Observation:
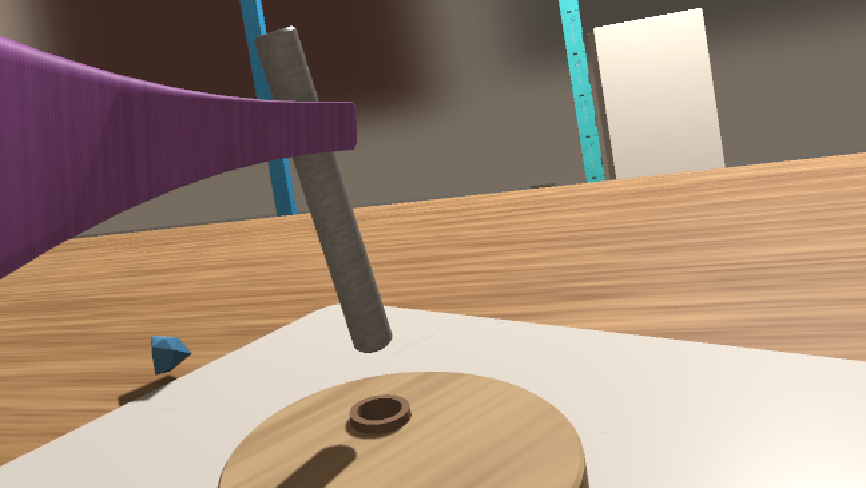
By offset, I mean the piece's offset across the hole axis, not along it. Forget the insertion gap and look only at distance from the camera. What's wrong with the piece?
Too far from the camera.
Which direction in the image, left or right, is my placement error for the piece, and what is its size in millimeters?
Right, 1.0 mm
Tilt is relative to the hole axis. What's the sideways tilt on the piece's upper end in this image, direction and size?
Left, 8°
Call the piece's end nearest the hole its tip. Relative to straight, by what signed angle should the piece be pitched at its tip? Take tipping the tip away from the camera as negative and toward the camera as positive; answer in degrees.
+9°
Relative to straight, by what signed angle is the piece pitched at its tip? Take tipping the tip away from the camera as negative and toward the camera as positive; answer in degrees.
-9°
